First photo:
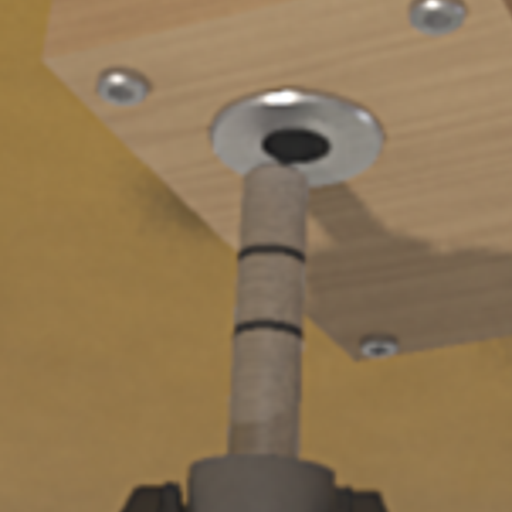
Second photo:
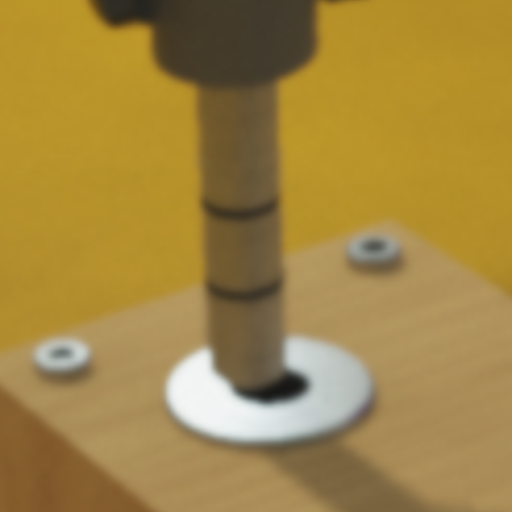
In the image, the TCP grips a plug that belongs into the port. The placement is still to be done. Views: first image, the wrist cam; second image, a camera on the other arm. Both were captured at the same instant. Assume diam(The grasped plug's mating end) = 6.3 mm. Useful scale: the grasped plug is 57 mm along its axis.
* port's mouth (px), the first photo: (296, 145)
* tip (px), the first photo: (275, 172)
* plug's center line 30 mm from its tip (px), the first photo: (262, 473)
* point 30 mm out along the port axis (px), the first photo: (286, 440)
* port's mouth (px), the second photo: (269, 386)
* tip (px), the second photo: (247, 375)
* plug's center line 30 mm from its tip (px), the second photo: (234, 48)
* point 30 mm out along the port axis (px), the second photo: (256, 52)
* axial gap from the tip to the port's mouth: 2 mm
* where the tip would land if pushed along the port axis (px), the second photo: (248, 398)
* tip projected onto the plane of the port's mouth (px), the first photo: (276, 153)

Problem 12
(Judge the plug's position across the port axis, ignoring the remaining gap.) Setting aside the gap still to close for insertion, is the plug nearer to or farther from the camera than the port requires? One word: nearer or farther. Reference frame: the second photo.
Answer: nearer

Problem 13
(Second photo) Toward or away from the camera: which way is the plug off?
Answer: Toward the camera

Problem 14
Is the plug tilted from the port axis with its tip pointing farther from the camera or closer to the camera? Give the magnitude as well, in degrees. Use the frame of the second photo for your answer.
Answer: farther, 3°

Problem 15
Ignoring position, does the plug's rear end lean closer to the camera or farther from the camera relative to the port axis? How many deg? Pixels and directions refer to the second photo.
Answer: closer, 3°

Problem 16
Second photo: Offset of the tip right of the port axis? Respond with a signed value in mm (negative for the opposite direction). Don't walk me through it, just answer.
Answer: -2

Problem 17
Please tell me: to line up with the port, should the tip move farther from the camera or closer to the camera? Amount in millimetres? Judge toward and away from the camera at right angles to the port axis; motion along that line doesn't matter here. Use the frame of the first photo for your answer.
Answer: closer, 2 mm
